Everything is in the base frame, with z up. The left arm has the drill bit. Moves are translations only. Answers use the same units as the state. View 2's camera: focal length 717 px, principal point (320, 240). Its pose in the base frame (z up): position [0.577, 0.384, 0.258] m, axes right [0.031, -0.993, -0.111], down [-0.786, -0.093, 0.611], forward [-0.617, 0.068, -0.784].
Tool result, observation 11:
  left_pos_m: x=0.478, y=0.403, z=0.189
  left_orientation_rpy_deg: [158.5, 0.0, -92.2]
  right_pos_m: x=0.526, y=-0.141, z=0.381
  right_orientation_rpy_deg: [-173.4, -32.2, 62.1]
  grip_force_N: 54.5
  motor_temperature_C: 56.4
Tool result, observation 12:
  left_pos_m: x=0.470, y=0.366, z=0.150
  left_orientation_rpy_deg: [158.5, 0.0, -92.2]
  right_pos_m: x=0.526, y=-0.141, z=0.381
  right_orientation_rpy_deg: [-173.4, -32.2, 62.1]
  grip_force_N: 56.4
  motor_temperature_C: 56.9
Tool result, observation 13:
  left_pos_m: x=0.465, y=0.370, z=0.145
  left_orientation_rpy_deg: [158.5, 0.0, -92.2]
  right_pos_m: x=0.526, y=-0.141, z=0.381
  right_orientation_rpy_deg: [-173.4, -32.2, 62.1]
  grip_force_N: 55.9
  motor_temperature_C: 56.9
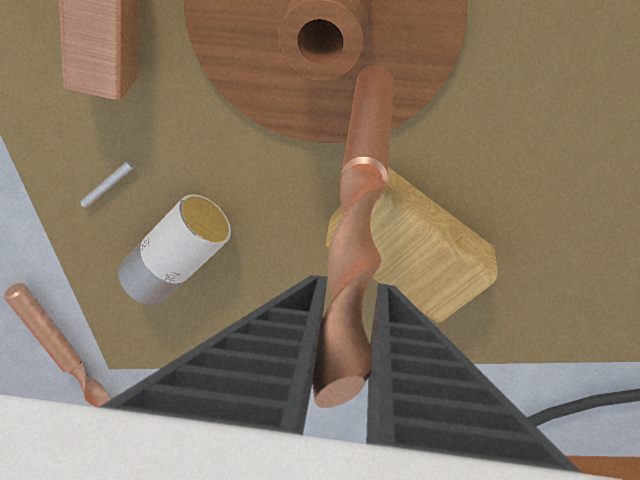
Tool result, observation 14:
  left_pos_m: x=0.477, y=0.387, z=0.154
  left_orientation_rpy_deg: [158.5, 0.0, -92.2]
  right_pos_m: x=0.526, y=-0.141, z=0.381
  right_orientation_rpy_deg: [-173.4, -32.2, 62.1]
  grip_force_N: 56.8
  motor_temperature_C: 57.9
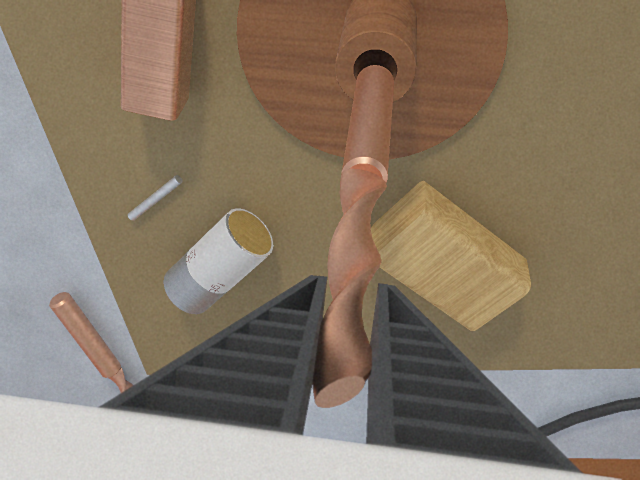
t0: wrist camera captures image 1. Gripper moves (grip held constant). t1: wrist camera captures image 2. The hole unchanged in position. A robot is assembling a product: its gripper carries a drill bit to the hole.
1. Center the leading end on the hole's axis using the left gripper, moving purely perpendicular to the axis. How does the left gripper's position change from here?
x=0.000, y=0.000, z=0.000
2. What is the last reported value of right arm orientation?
[-173.4, -32.2, 62.1]
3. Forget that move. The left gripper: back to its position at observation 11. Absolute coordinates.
x=0.478, y=0.403, z=0.189
